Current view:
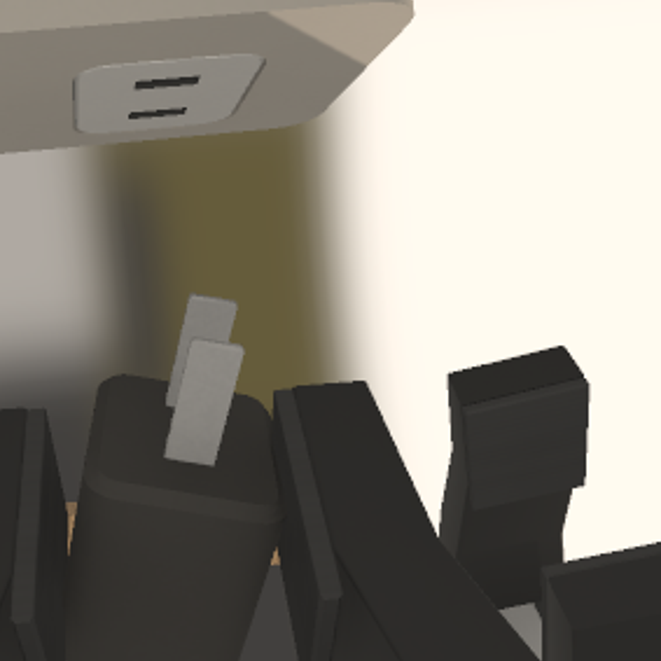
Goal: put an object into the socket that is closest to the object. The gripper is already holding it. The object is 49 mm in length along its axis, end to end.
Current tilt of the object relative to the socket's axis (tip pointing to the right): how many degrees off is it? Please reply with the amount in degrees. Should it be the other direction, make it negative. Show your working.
Tip at x=215, y=318
30 mm back along its center line: x=169, y=509
If it were straight, that would be at x=242, y=559
The difference has a component of 69.5 px to the left
At about 7.58 px/mm, that's 69.5 / 7.58 = 9.2 mm
Its back end leans asin(9.2 / 30) = 18° that way, so its tip points to the right
Answer: 18
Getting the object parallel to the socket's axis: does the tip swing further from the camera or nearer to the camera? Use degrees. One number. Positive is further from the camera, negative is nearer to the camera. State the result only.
28
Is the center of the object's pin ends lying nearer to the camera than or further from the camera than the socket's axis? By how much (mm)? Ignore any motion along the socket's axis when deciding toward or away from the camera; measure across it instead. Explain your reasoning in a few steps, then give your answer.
Tip at x=215, y=318, socket at x=161, y=99
Gap along the axis ≈ 29.4 mm
Pushed straight in, it lands at x=189, y=82
Its miss has a component of 13.1 px nearer to the camera
Scale that way ≈ 2.43 px/mm
Offset = 13.1 / 2.43 = 5.4 mm
Answer: 5.4 mm nearer
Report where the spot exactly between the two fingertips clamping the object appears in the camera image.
x=164, y=457
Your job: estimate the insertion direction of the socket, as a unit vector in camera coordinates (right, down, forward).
[-0.11, -0.99, -0.01]
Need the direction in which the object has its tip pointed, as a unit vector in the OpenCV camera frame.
[0.18, -0.87, -0.47]
